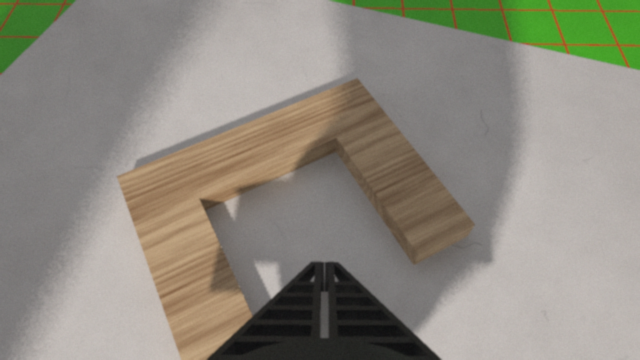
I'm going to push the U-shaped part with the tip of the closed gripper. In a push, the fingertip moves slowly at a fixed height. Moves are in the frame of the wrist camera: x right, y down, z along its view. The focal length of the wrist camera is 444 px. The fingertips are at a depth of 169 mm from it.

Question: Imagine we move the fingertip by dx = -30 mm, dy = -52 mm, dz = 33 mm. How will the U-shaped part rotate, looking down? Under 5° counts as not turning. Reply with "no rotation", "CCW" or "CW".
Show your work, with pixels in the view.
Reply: The push goes from (324, 266) to (257, 138).
In the view, it goes mostly up.
The center of mass is at (281, 190).
The push's line passes through the center of mass.
Pushing up, through the center of mass, slides it with almost no turn.
Answer: no rotation
